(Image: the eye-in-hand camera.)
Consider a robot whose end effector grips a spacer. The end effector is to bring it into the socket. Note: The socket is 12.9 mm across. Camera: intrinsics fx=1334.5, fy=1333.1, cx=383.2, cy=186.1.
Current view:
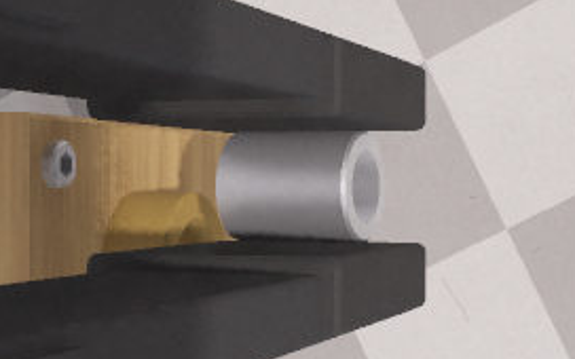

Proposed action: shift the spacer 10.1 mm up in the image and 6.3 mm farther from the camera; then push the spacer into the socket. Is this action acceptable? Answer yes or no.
No. That move goes the wrong way. Tilt the spacer's tail end 6° farther from the camera, pivoting on its leading end. Move the spacer 10.1 mm down in the image and 6.3 mm farther from the camera. Then slide it straight in.
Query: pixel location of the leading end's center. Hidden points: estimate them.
(242, 186)
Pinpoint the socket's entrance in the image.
(197, 270)
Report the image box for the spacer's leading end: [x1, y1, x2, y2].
[216, 132, 266, 240]
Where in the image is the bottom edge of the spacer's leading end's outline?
(240, 240)
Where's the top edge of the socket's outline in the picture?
(197, 217)
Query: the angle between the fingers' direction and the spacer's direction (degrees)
84°
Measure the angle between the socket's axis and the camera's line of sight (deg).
66°
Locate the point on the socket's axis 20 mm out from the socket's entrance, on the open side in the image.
(353, 273)
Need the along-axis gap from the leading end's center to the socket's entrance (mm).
8.2 mm
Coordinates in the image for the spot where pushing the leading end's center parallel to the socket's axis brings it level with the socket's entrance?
(176, 186)
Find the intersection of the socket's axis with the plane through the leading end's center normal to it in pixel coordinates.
(260, 271)
